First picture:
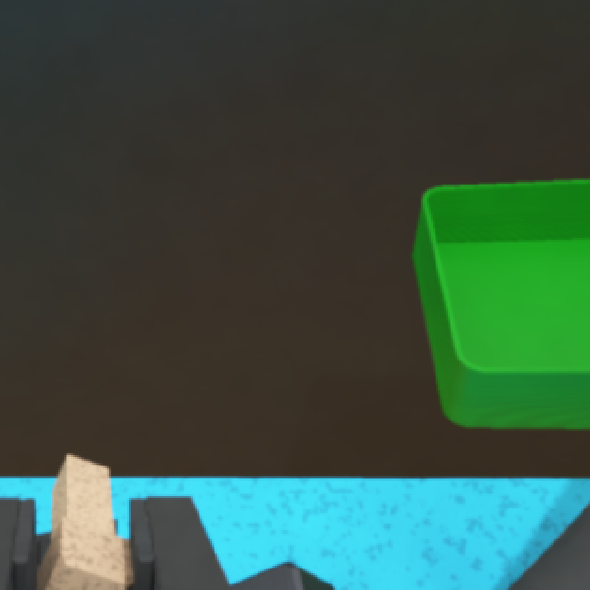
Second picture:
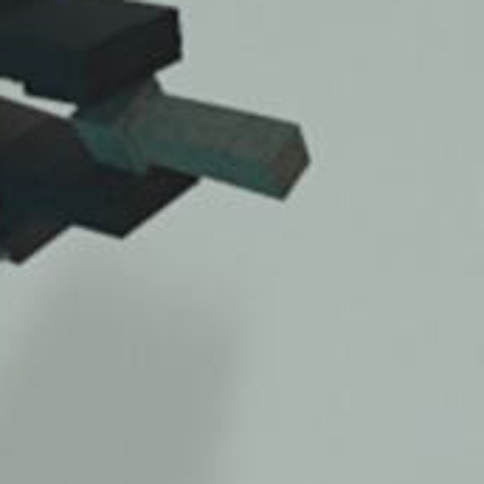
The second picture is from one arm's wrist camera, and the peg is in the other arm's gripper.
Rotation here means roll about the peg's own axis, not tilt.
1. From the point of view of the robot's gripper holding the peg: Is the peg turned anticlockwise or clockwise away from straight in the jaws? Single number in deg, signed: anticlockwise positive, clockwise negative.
-22
